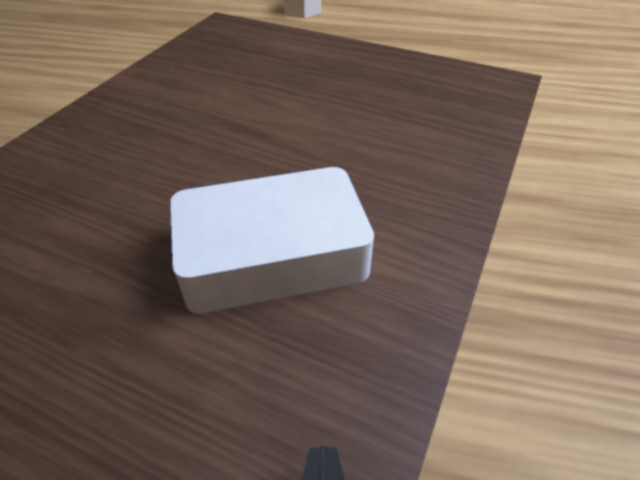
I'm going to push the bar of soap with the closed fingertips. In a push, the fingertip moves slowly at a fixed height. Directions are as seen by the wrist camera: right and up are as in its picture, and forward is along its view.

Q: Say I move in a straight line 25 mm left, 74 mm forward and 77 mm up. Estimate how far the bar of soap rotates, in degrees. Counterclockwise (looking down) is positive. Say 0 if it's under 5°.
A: 0

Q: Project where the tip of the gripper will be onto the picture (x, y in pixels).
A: (268, 226)

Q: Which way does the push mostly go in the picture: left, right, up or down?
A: up

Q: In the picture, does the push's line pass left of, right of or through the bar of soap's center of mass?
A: Through it
